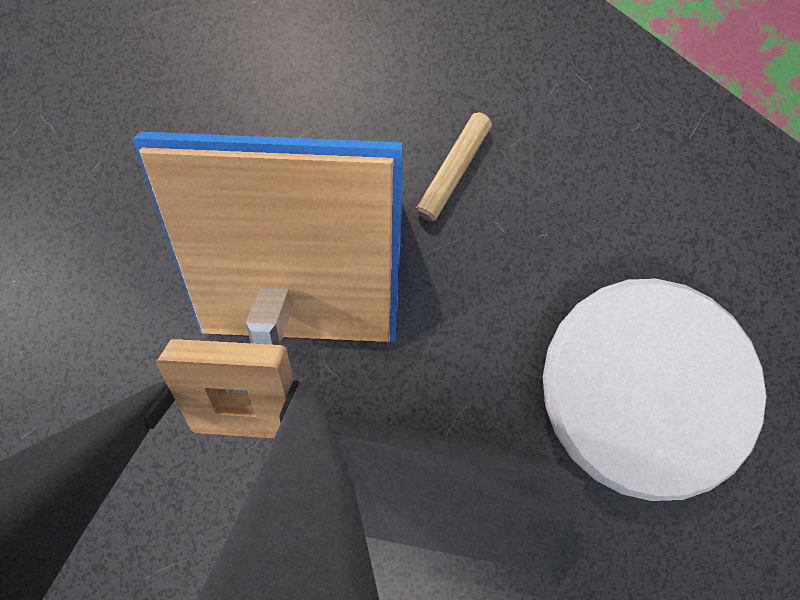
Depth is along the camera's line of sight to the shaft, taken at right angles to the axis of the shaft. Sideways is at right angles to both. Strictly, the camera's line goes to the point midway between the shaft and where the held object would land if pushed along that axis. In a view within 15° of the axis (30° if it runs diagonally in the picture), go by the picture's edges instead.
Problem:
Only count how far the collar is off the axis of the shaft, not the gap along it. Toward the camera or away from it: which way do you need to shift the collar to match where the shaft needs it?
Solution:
Away
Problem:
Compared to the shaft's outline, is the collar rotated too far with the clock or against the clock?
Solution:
against
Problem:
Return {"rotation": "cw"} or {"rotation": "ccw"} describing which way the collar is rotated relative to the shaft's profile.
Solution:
{"rotation": "ccw"}
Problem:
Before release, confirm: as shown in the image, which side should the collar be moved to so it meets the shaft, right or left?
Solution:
Right
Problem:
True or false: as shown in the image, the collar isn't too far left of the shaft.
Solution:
False
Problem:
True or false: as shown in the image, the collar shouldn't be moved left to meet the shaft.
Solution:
True
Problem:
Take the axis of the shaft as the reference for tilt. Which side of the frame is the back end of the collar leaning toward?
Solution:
Left
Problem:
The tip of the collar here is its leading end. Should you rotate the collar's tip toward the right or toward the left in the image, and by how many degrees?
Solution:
Toward the left, 2.3°
